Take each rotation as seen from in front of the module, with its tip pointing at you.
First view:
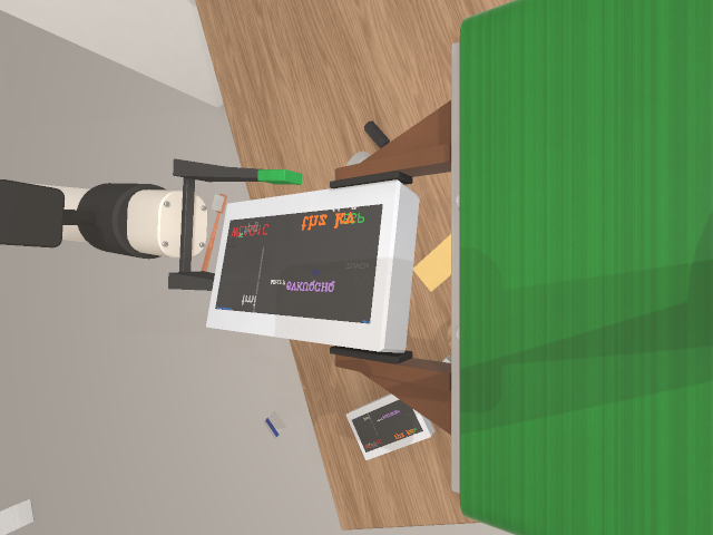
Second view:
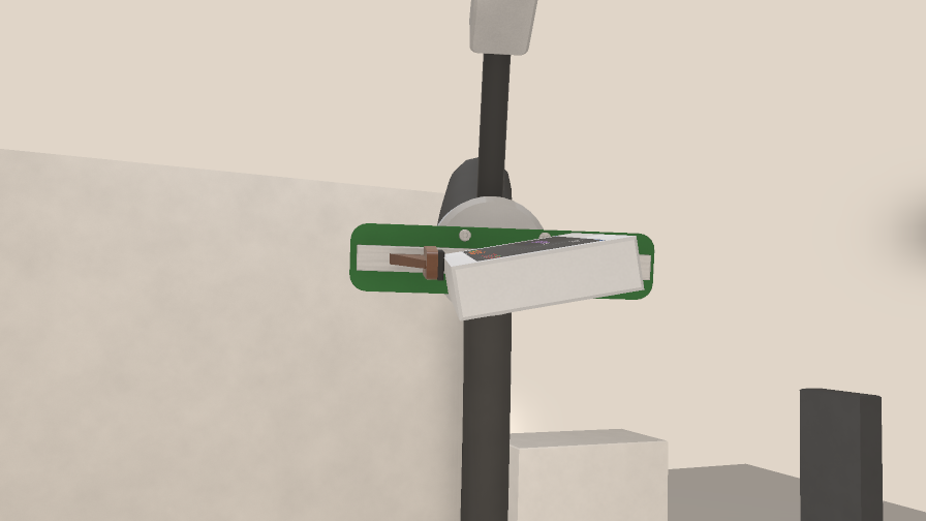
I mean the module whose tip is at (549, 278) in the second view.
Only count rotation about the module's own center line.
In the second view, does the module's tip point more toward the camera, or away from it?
Toward

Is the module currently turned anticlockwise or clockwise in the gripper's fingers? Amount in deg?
Anticlockwise, 11°

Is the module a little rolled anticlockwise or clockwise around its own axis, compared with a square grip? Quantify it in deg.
Anticlockwise, 11°
